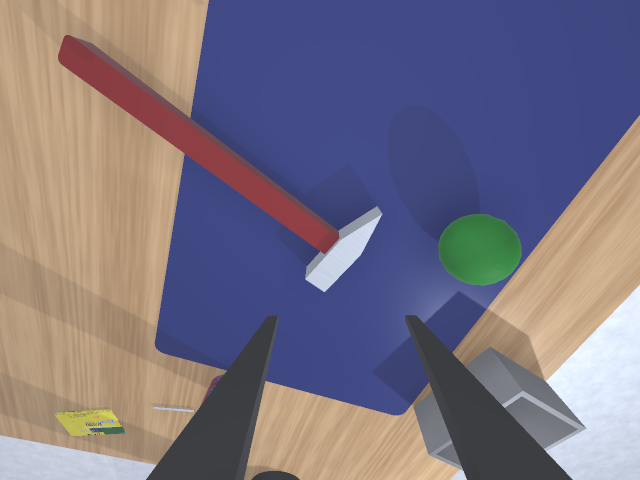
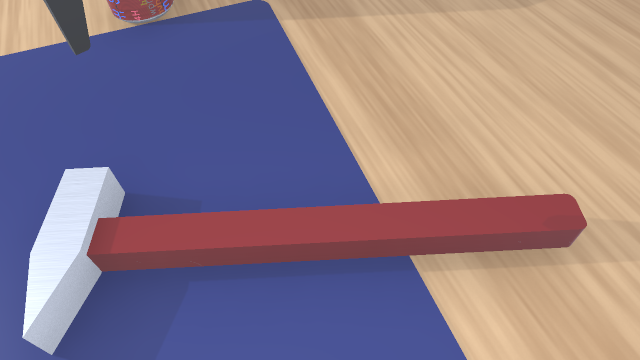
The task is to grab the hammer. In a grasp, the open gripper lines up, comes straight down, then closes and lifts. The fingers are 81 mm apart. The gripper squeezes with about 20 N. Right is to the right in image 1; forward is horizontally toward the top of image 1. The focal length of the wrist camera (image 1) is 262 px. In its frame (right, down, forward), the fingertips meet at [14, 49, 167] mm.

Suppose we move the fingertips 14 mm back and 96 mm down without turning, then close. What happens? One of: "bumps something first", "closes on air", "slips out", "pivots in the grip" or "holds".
pivots in the grip
